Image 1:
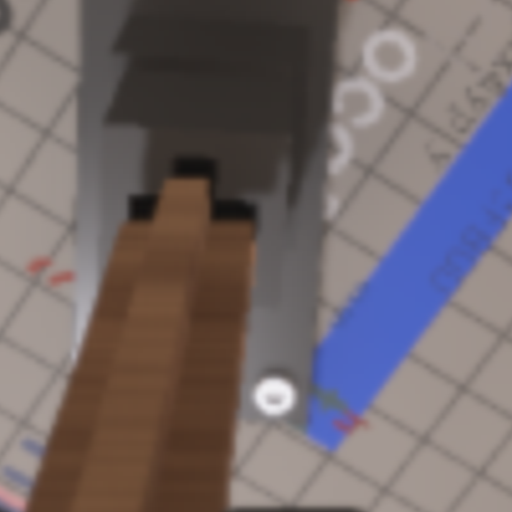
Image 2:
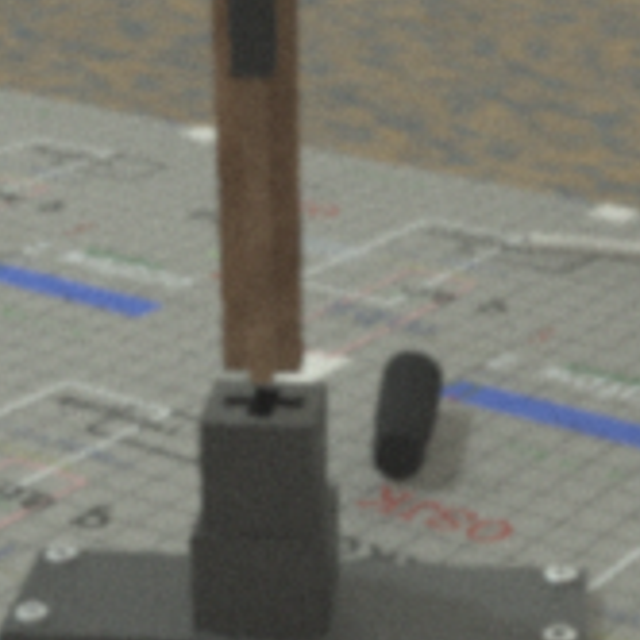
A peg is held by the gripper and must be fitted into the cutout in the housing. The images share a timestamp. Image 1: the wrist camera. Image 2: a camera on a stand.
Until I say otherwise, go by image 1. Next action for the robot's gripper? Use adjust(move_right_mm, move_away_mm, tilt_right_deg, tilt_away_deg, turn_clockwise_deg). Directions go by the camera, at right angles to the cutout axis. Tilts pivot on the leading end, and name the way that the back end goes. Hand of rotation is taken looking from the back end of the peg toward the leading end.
adjust(-0.1, 0.1, 1, 0, 4)

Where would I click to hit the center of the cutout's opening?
[192, 218]

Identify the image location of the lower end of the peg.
[188, 239]

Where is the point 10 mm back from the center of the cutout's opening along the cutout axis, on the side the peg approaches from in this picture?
[185, 252]

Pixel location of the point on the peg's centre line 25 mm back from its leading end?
[166, 341]

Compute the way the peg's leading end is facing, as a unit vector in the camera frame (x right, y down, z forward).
[0.01, -0.27, 0.96]

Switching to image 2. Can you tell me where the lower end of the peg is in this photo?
[263, 369]

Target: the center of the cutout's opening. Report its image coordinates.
[263, 401]

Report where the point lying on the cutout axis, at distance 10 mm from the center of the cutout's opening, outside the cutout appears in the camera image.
[262, 352]

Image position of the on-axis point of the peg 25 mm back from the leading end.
[260, 241]

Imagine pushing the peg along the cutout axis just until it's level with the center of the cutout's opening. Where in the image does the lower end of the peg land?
[264, 402]

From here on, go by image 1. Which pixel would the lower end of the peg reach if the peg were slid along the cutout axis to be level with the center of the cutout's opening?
[193, 217]

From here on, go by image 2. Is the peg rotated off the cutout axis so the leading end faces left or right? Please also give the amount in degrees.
0 degrees
